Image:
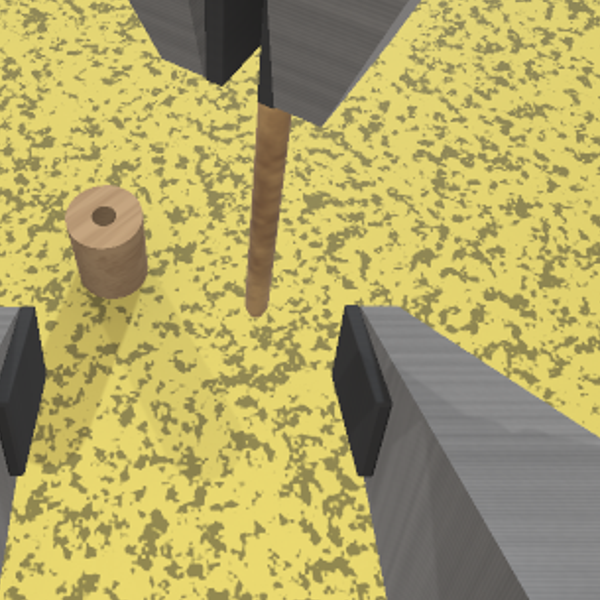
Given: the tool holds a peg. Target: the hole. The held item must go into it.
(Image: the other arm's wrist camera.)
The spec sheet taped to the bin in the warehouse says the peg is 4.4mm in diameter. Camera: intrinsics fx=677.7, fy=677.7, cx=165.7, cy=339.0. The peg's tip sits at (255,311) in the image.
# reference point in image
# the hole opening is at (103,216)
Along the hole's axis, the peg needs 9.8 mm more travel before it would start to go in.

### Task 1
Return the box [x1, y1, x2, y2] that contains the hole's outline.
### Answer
[91, 206, 116, 226]
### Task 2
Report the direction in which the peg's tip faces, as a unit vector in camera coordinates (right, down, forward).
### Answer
[0.07, 0.48, 0.87]
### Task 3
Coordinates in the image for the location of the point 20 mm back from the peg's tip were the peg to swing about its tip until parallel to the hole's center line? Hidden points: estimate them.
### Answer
(266,252)
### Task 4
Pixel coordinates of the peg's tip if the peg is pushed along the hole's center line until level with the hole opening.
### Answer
(251,335)
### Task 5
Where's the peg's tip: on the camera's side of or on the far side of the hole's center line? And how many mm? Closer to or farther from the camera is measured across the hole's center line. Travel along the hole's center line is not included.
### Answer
31 mm to the camera's side
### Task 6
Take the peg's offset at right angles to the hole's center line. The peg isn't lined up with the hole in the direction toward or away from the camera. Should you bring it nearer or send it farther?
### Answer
Farther
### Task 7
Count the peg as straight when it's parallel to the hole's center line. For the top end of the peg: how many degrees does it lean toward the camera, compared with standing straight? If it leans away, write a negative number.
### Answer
-2.3°
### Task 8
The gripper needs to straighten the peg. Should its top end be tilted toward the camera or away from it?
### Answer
toward
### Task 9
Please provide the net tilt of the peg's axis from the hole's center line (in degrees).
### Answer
3.0
